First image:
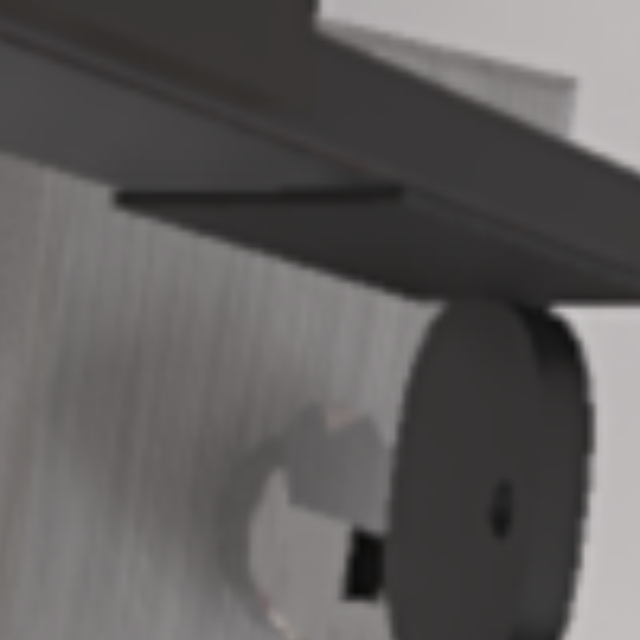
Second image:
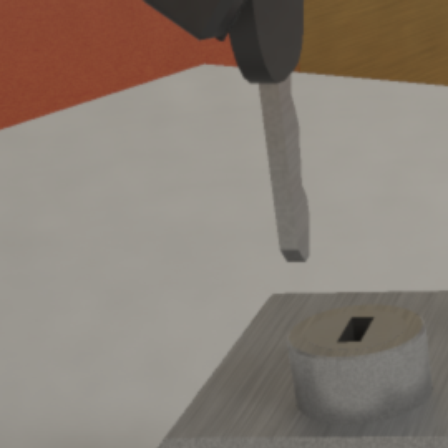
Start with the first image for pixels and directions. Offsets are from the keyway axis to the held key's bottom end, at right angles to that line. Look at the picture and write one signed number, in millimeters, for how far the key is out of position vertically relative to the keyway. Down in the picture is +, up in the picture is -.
-6.1 mm

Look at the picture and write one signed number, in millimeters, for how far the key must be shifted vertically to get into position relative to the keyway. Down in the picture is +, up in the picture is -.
+6.1 mm

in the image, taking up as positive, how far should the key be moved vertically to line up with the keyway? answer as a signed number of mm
-6.1 mm

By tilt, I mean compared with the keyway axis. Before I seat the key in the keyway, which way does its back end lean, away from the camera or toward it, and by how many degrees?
Away from the camera, by 2 degrees.

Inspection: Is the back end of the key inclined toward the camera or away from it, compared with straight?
The back end is inclined 2° away from the camera.

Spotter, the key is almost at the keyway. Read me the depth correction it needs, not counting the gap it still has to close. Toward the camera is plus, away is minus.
-10.6 mm
